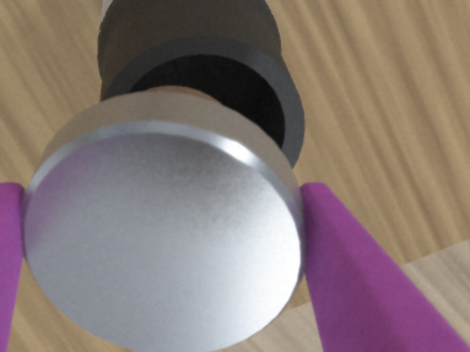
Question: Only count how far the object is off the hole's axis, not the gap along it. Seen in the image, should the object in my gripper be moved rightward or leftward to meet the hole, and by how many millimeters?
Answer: Rightward, 4.4 mm

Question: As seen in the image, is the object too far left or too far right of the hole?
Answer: Too far left

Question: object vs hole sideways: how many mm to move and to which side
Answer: 4.4 mm, right

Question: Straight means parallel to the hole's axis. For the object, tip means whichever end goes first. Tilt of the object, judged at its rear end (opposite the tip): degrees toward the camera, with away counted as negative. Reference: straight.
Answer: -2°

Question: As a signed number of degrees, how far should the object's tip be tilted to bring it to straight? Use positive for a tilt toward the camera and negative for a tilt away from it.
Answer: -2°

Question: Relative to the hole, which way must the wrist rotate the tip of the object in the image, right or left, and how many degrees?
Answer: Left, 8 degrees

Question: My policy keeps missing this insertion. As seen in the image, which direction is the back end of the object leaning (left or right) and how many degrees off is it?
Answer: Left, 8 degrees

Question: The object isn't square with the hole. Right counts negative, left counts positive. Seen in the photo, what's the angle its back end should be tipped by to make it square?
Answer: -8°
